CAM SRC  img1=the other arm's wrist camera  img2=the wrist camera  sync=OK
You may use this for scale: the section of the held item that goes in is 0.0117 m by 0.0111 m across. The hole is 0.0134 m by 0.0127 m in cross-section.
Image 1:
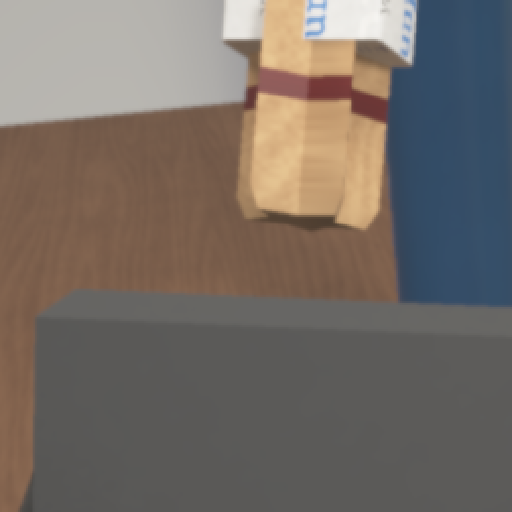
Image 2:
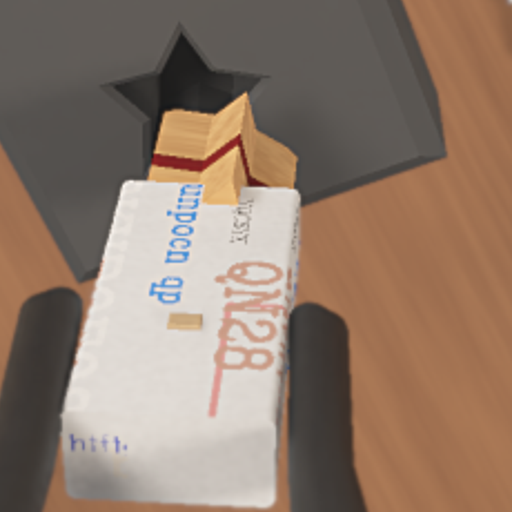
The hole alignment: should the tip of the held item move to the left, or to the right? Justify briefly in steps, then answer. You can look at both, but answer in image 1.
Tip at (303, 221), hole at (345, 331)
Gap along the axis ≈ 8.8 mm
Pushed straight in, it lands at (300, 330)
Its miss has a component of 45.5 px to the left
Scale that way ≈ 12.34 px/mm
Offset = 45.5 / 12.34 = 3.7 mm
So: Right
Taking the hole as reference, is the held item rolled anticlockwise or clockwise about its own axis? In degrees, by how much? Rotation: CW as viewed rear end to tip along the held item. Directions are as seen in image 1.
23° clockwise
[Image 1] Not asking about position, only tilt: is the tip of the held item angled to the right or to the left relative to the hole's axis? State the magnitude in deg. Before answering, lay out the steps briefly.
Tip at (303, 221)
10 mm back along its center line: (313, 96)
If it were straight, that would be at (306, 95)
The difference has a component of 7.4 px to the right
At about 12.46 px/mm, that's 7.4 / 12.46 = 0.6 mm
Its rear end leans asin(0.6 / 10) = 3° that way, so its tip points to the left
So: 3° left
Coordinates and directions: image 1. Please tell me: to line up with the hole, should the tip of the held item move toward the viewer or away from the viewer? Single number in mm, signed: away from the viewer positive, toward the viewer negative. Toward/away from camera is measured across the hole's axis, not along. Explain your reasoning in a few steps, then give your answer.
Image 1: tip at (303, 221), hole at (345, 331)
Image 2: tip at (226, 144), hole at (188, 107)
Let g be the gap along the axis, d the offset away from image 1's camera, and s the offset to the right in image 1
s ≈ -3.7 mm
In image 1 it looks 8.7 mm out along the axis: 1.0 g - 0.1 d = 8.7
In image 2 it looks 2.7 mm out along the axis: 0.44 g + 0.77 d + 0.47 s = 2.7
Solving: g = 8.8 mm, d = 0.8 mm
So: -0.8
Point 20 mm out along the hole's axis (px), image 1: (352, 81)
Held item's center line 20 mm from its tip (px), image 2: (203, 269)
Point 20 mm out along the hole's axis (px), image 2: (176, 217)
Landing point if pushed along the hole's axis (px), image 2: (229, 99)
